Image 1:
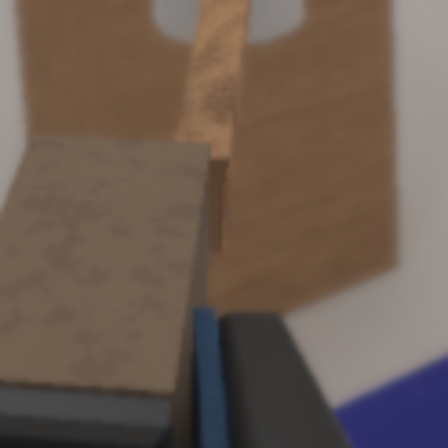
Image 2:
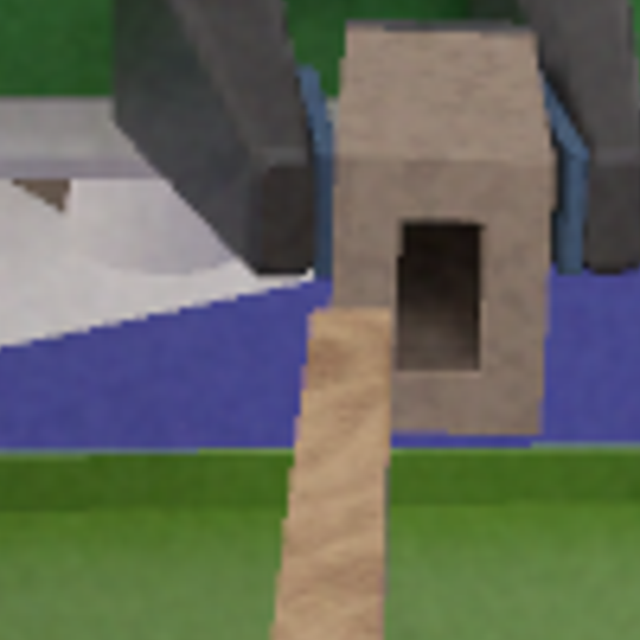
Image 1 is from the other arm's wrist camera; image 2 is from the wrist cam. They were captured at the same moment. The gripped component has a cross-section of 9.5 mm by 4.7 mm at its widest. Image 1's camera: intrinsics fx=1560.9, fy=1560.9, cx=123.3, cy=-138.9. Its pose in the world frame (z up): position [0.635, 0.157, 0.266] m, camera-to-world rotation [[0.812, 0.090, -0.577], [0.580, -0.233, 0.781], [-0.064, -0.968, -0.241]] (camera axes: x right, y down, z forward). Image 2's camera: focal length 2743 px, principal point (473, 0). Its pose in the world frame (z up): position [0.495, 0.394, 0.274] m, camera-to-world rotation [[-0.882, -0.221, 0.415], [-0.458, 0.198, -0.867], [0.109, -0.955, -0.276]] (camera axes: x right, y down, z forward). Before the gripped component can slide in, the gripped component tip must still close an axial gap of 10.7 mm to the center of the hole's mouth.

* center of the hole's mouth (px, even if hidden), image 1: (120, 246)
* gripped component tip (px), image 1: (198, 205)
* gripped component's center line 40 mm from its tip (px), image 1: (227, 3)
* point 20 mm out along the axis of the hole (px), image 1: (147, 133)
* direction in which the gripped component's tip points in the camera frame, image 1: [-0.12, 0.34, -0.93]
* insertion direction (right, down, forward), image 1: [-0.12, 0.28, -0.95]
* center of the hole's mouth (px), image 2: (439, 298)
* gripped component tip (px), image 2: (350, 385)
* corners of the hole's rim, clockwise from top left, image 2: (399, 221), (485, 224), (478, 373), (394, 371)
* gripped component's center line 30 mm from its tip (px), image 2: (337, 575)
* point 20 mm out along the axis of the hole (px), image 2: (442, 420)
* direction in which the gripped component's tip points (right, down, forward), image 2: [-0.02, -0.18, 0.98]
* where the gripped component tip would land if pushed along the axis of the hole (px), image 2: (354, 322)
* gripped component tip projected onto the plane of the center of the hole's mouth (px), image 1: (188, 271)
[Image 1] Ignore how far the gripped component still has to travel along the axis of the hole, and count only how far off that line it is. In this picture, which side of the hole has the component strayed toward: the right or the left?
It has strayed toward the right.
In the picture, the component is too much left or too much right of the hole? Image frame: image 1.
Too much right
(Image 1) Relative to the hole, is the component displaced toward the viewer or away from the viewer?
Away from the viewer
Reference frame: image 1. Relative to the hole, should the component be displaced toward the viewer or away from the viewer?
Toward the viewer
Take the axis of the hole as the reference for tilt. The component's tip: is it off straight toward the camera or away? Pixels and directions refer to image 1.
Away, by 4°.
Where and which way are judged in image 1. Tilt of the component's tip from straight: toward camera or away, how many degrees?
Away, 4°
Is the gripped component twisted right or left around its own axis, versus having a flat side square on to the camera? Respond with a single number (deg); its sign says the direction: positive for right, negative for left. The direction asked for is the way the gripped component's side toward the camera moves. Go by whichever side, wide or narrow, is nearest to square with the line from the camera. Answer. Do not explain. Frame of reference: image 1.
-5
